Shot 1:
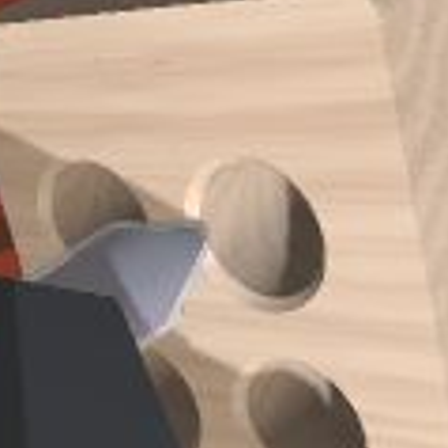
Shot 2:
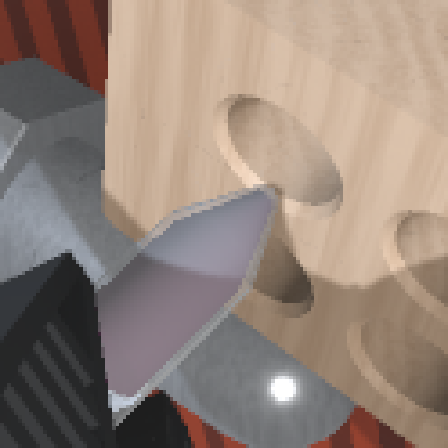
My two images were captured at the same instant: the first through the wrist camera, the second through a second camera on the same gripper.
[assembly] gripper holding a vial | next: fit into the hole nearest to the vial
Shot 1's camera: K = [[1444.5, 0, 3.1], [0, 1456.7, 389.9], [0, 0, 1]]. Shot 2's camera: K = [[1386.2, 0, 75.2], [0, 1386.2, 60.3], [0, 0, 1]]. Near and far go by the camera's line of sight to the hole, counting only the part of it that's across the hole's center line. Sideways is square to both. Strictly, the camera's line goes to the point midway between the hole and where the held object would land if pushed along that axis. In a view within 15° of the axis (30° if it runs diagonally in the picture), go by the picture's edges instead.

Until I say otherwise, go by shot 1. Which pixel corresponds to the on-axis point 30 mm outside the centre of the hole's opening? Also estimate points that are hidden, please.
(48, 381)
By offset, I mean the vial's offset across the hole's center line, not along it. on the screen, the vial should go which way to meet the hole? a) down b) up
a
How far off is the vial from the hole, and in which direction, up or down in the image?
3.0 mm up
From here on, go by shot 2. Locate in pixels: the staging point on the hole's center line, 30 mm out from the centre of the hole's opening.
(91, 353)
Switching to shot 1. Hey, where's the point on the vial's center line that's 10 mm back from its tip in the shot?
(139, 276)
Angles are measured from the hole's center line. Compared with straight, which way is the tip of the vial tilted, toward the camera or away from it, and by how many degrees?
Away from the camera, 4°
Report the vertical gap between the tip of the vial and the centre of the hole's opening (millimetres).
0.2 mm
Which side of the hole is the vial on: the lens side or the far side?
the far side
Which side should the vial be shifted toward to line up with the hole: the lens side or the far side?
the lens side
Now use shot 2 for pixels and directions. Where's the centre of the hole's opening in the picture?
(275, 158)
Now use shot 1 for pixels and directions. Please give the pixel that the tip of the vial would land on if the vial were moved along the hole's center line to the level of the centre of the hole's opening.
(200, 234)
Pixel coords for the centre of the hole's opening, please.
(252, 235)
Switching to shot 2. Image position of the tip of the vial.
(268, 195)
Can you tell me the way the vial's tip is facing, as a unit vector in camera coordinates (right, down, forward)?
[0.68, -0.54, 0.51]
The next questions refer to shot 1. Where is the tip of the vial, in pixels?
(199, 235)
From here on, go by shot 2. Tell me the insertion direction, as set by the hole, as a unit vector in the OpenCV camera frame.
[0.65, -0.59, 0.48]
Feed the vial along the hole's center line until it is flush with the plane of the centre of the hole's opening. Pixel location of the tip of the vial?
(269, 193)
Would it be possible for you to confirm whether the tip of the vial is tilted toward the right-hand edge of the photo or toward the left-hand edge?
It is tilted toward the right-hand edge.
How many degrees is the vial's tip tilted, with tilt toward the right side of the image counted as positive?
3°
